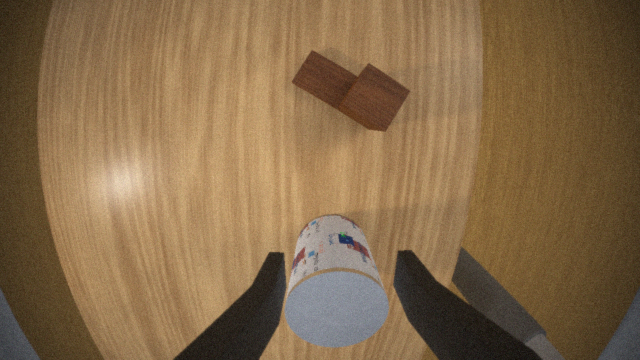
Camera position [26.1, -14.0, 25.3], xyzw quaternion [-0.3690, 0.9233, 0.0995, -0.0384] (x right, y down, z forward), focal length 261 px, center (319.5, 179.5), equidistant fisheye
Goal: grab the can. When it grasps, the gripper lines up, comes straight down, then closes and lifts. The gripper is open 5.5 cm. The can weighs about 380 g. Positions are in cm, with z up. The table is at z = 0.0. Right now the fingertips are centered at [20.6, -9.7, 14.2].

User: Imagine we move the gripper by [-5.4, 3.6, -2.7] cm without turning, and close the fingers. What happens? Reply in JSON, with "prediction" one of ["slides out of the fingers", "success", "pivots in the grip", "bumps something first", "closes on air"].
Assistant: {"prediction": "closes on air"}

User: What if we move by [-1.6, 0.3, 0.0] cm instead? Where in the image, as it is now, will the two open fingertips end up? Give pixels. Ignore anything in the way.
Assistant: [305, 291] and [408, 287]

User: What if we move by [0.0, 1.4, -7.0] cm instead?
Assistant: [284, 232] and [357, 232]

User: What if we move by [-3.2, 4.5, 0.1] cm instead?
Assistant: [278, 343] and [370, 343]

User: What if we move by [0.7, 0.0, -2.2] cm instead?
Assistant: [281, 243] and [378, 242]

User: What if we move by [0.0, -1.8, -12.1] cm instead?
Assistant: [315, 186] and [374, 186]

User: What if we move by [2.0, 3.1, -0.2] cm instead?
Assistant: [222, 277] and [324, 282]

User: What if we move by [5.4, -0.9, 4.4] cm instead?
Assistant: [159, 217] and [338, 222]

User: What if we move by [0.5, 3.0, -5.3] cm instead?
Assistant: [261, 251] and [339, 252]
